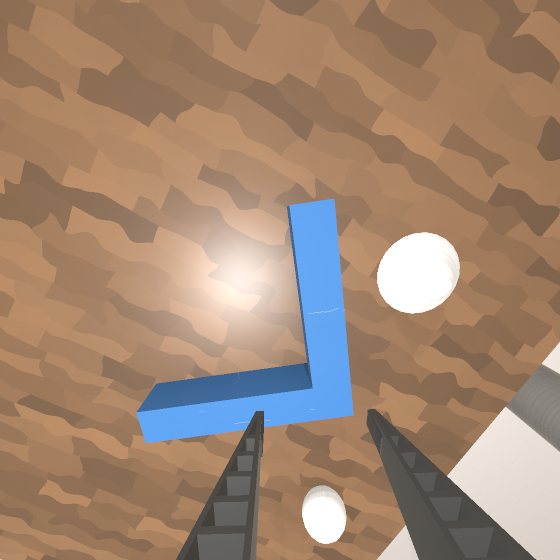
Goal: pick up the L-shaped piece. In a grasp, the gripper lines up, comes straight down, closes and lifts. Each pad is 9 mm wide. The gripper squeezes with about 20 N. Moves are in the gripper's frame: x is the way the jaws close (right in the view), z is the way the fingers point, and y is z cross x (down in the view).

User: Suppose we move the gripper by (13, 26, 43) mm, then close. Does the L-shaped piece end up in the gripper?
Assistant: No.
